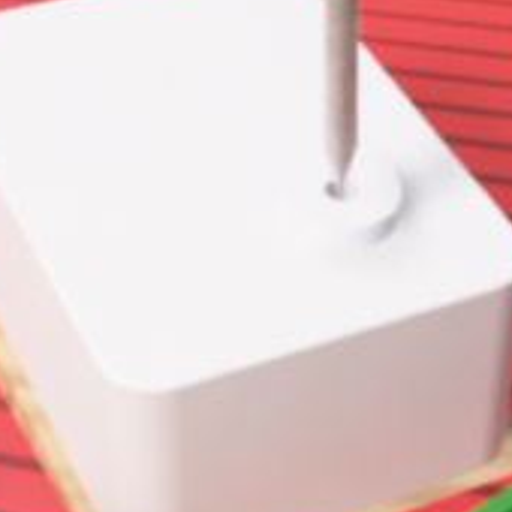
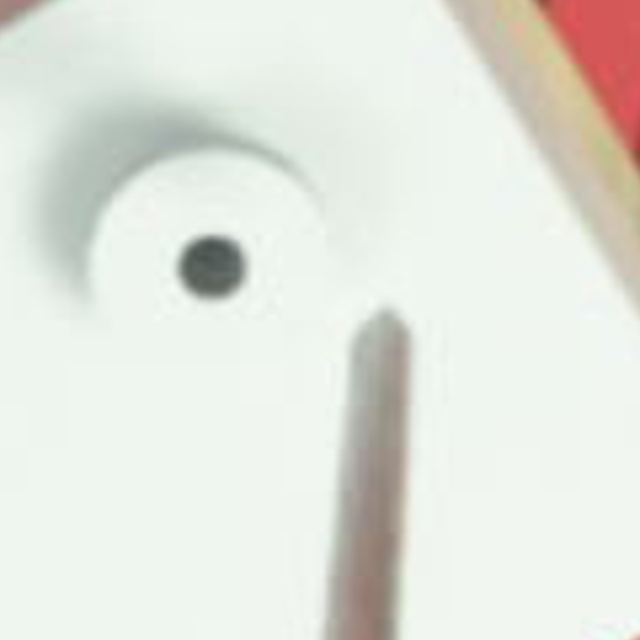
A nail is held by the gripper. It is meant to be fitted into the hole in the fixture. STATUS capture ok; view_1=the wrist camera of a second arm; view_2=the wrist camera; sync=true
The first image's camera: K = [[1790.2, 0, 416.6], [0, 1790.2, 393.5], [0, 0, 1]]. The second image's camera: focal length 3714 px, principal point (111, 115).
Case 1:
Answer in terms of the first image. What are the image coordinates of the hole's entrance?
(341, 189)

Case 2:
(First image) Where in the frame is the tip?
(340, 188)

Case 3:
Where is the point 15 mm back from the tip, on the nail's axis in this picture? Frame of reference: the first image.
(341, 75)

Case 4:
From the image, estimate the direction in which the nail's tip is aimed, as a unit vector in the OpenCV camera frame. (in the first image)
[-0.03, 0.76, 0.65]

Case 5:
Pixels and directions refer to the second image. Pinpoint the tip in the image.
(387, 307)

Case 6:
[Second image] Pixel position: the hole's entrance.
(212, 267)

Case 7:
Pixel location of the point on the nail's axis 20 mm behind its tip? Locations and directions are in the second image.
(375, 452)

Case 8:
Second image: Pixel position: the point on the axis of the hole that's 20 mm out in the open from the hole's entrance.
(217, 393)

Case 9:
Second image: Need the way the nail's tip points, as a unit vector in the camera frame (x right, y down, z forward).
[0.10, -0.34, 0.94]

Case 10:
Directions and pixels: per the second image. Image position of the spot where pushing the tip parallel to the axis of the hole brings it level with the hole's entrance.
(379, 257)

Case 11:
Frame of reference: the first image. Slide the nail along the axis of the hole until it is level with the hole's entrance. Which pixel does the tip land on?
(338, 242)

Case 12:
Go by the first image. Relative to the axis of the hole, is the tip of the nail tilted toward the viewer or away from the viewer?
toward

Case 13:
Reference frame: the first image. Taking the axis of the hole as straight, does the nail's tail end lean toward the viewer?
no

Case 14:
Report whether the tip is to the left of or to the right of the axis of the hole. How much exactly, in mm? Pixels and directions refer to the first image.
0.2 mm left

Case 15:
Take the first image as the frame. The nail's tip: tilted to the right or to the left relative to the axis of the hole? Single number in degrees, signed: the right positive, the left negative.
+1

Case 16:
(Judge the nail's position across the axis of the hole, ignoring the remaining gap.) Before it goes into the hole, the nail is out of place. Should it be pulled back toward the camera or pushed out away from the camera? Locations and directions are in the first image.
Pushed out
